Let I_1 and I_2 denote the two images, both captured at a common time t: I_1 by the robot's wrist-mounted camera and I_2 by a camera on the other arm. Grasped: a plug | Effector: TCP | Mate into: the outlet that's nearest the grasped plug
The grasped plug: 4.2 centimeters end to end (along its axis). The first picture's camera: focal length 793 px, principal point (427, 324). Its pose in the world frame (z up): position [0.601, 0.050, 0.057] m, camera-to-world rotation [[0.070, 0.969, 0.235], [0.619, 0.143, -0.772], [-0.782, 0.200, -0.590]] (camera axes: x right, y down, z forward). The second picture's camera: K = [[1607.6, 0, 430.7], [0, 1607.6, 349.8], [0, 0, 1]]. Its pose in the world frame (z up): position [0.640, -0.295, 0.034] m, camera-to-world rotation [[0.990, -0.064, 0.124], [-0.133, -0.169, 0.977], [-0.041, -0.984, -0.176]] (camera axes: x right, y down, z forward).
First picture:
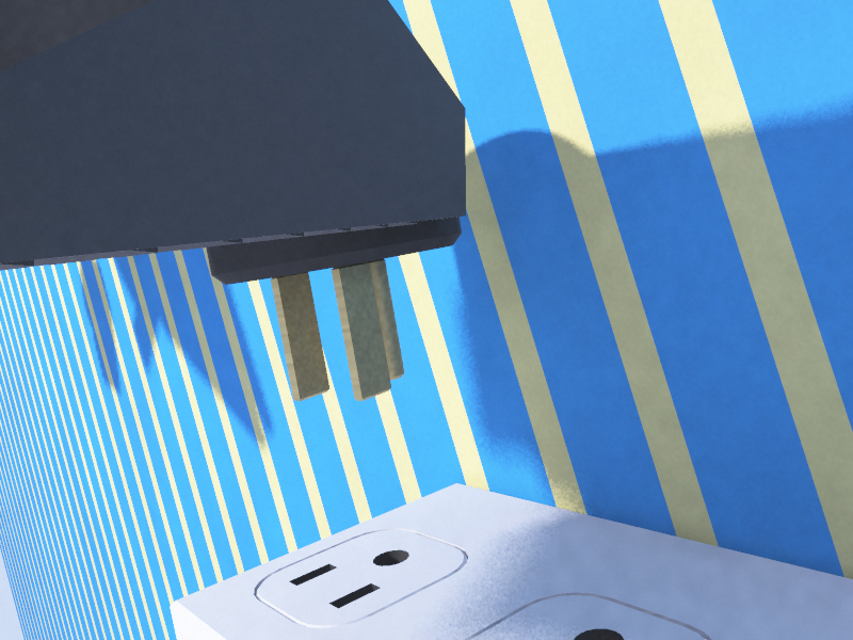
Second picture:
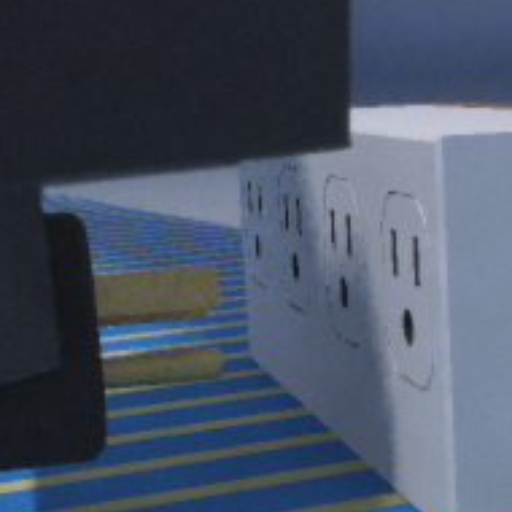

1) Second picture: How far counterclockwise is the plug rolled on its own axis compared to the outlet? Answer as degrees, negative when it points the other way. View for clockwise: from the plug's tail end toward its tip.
+14.6
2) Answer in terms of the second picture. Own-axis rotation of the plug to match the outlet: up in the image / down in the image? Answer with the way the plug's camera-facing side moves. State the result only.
Down
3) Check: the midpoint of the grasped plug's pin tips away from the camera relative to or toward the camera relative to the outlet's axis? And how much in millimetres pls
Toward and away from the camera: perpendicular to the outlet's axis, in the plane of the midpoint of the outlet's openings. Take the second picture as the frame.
Away, 5.4 mm
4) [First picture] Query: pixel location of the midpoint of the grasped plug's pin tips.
(365, 387)
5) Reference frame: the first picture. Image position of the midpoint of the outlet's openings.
(361, 571)
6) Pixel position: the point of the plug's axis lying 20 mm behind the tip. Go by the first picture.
(341, 256)
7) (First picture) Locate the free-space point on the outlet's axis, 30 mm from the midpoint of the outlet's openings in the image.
(327, 387)
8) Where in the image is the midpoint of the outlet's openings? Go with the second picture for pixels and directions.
(406, 290)
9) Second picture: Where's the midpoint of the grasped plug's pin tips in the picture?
(216, 325)
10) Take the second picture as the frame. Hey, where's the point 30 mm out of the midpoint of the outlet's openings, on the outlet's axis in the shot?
(215, 305)
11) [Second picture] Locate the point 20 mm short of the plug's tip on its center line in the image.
(84, 336)
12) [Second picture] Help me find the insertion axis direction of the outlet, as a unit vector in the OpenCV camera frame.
[0.96, -0.09, 0.27]
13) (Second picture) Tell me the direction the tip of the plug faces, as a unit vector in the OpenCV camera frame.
[0.96, -0.09, 0.28]
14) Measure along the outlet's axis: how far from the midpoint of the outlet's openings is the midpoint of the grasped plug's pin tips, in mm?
29.3 mm
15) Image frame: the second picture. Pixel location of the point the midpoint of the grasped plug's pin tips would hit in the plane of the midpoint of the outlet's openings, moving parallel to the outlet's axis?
(399, 309)
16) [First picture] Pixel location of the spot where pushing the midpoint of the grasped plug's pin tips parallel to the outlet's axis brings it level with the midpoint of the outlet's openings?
(397, 570)
